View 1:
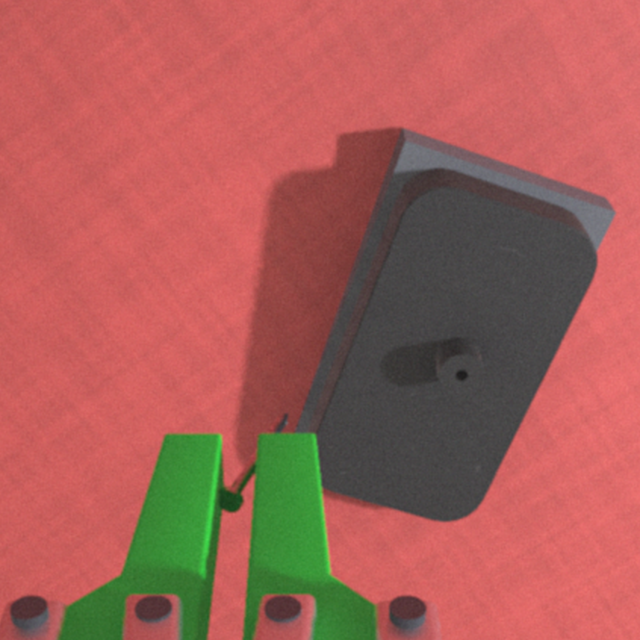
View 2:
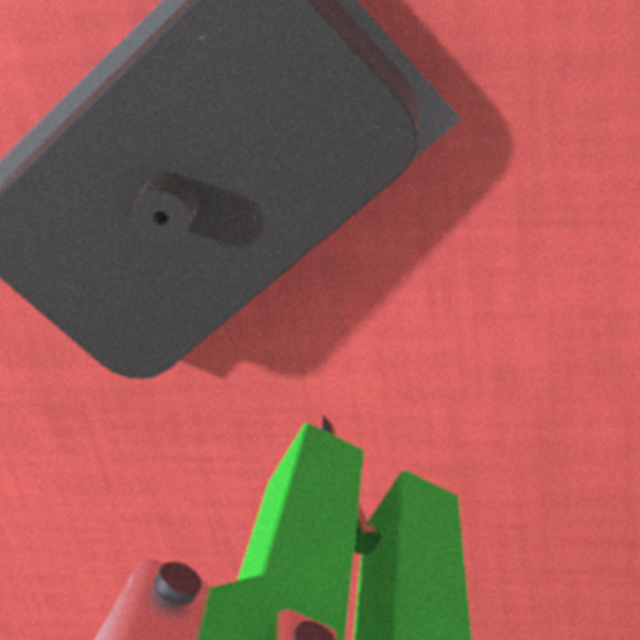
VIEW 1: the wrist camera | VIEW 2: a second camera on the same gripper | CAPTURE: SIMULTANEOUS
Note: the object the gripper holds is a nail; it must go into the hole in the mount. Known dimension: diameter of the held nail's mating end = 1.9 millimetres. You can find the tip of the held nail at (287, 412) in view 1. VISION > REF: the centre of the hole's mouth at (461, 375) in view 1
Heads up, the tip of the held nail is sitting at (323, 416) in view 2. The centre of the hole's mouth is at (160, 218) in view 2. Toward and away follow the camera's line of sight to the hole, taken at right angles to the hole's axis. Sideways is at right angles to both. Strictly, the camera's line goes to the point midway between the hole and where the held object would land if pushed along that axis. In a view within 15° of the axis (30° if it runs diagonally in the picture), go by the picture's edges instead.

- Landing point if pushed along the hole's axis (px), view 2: (337, 339)
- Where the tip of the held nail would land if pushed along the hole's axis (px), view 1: (290, 352)
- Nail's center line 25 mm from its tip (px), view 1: (233, 494)
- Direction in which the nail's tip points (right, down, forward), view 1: [0.31, -0.53, 0.79]
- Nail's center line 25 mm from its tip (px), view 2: (363, 533)

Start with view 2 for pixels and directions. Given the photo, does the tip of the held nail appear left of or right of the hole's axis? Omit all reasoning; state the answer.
Right

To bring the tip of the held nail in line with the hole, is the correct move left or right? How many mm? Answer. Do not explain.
Left, 30.7 mm
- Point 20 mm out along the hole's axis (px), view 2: (132, 277)
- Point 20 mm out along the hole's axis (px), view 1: (474, 428)

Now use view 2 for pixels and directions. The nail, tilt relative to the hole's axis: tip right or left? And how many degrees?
Left, 18°

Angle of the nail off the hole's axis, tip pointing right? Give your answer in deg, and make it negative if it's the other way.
-18
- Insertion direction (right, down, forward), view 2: [0.02, -0.57, 0.82]

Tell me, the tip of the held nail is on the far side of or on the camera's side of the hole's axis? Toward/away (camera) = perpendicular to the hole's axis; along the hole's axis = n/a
Far side

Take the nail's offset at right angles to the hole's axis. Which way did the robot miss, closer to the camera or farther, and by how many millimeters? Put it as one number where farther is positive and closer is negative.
+10.4 mm

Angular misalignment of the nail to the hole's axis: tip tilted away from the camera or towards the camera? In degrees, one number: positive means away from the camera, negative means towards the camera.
-1

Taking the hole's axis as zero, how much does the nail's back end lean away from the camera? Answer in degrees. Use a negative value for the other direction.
1
